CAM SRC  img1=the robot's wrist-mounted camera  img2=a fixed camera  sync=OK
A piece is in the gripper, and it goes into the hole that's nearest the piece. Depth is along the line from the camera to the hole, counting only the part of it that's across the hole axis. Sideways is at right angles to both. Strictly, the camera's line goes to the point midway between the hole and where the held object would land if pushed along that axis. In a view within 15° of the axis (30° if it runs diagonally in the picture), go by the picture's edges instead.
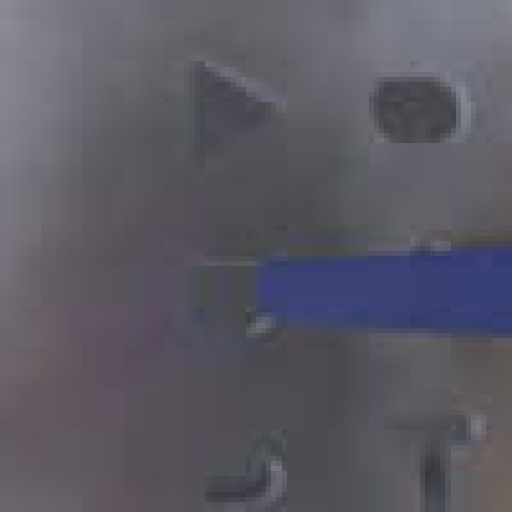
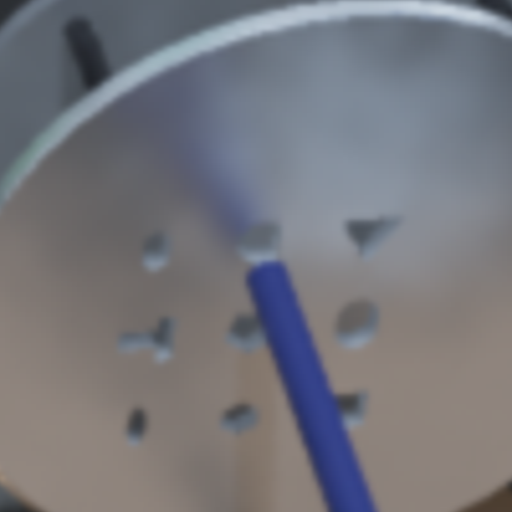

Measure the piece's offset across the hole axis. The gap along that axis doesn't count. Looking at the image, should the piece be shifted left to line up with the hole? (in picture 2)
No
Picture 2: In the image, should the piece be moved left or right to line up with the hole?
Right
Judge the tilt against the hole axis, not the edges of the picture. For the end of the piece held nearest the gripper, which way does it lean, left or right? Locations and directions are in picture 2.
left
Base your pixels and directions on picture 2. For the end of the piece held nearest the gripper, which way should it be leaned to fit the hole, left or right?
right
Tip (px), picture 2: (268,276)
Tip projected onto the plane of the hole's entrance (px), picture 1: (283,287)
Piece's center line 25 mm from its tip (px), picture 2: (306,381)
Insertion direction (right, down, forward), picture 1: [-0.45, 0.04, 0.89]
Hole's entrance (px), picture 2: (264,242)
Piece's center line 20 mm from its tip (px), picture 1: (362,284)
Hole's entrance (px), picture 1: (234,292)
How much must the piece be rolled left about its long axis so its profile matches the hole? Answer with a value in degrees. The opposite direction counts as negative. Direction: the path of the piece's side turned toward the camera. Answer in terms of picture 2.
2
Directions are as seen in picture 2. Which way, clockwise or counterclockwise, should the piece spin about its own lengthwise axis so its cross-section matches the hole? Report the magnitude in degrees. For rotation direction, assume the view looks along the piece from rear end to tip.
Counterclockwise, 2°
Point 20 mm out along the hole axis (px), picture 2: (300,322)
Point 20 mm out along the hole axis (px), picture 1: (291,281)
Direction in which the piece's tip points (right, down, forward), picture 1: [-0.47, 0.00, 0.88]
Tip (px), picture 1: (292,285)
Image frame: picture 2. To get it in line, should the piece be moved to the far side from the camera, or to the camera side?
To the camera side, 4.3 mm.
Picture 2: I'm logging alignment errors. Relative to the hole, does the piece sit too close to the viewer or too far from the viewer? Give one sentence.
It sits too far from the viewer.
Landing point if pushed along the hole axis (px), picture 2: (262,264)
